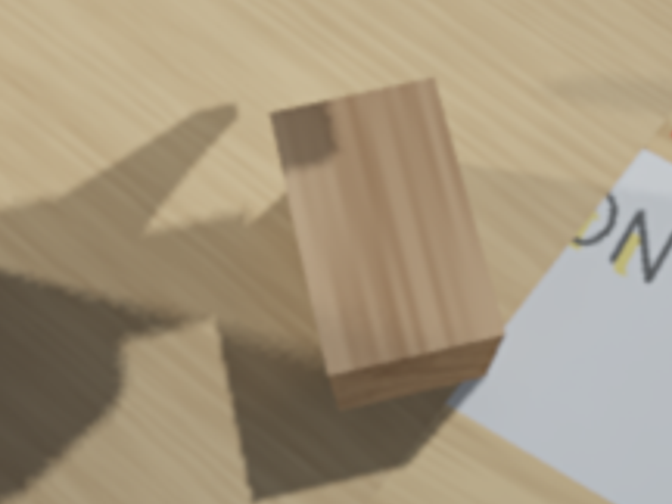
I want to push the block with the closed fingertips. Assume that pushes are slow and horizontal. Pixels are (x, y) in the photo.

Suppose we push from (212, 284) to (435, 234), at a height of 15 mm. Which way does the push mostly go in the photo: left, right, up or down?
right

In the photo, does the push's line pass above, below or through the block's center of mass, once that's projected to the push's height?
Above it

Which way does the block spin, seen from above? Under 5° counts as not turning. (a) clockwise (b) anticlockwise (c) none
a
